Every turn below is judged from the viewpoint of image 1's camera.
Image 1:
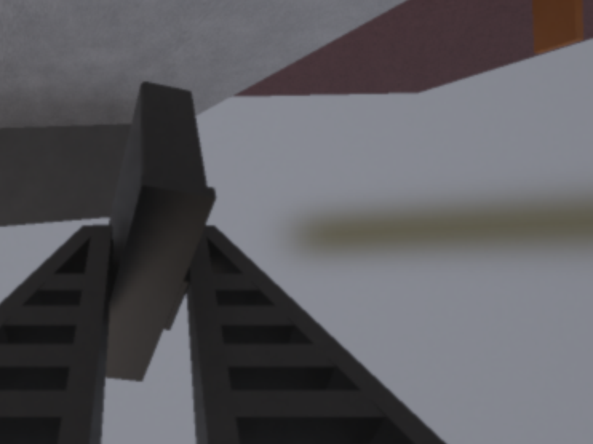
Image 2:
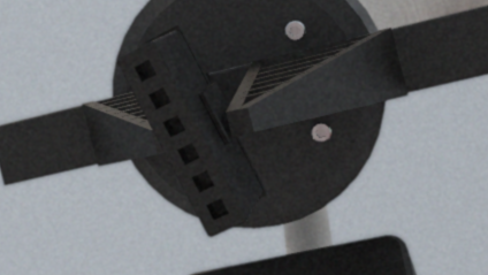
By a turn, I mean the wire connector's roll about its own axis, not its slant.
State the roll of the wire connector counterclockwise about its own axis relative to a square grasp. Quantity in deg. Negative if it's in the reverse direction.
-13
